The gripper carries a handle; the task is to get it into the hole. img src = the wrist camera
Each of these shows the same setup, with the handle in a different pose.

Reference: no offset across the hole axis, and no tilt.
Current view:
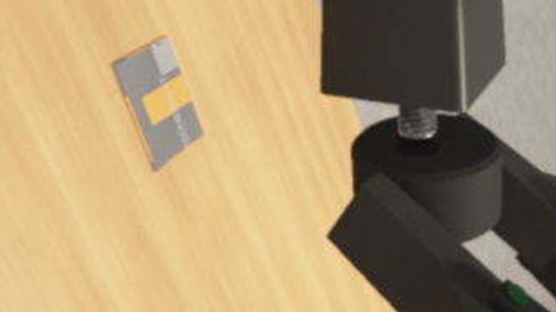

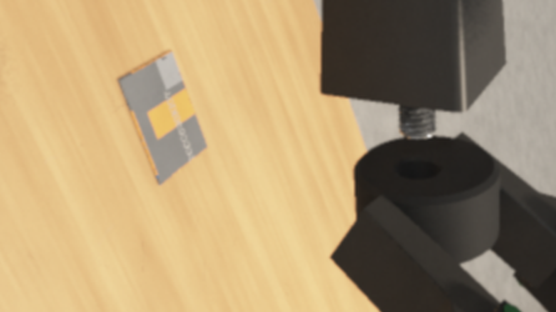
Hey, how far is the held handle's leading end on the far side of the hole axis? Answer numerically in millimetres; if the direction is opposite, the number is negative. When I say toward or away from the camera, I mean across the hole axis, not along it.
-4
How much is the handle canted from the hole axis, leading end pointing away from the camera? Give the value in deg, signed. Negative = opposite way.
0

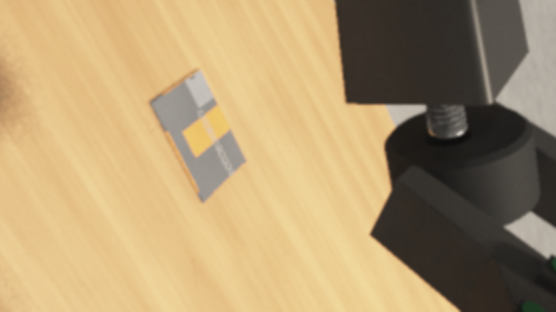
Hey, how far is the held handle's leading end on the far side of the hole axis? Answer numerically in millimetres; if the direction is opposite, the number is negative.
-4
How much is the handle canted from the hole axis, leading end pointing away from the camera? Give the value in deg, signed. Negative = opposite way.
0

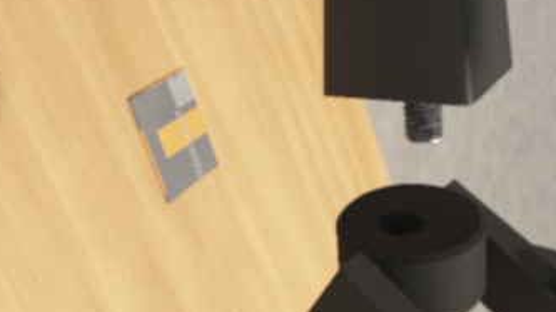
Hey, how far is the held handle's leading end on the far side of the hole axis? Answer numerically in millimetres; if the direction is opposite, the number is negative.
1
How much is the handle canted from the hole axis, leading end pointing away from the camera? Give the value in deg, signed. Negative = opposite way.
-6

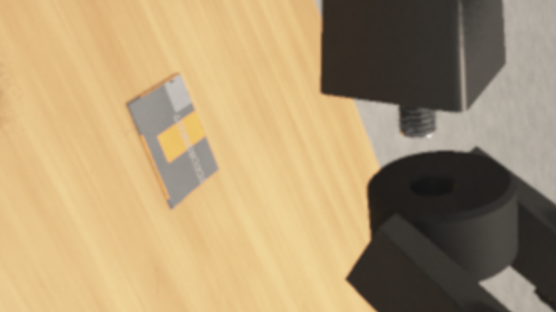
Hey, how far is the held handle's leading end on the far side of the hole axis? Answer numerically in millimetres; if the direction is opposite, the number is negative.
1
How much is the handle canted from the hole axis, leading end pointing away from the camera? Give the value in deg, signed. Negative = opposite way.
1

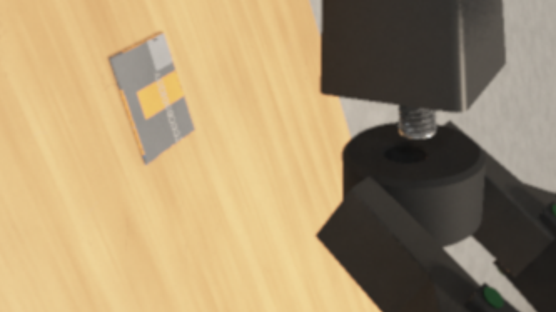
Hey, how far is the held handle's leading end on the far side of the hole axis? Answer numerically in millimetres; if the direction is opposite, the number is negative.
-8

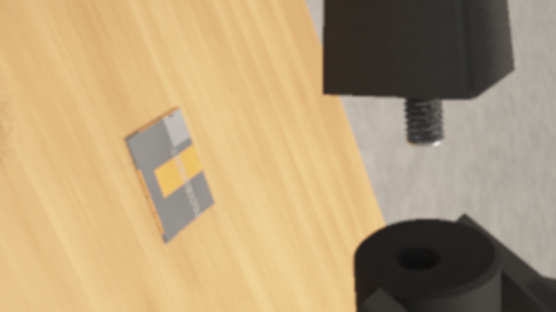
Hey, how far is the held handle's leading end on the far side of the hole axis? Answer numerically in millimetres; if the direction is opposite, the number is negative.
-4
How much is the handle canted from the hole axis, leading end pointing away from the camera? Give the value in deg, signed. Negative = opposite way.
-8

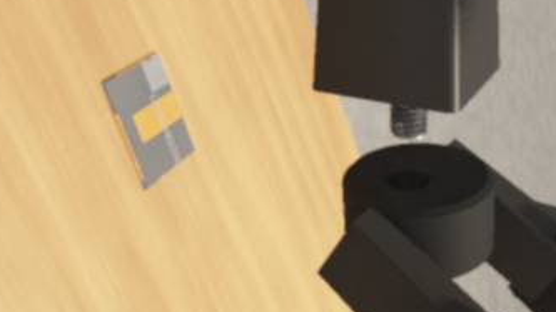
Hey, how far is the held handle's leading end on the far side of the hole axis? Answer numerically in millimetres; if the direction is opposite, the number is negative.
3
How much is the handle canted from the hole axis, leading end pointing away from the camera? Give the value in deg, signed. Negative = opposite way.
-1
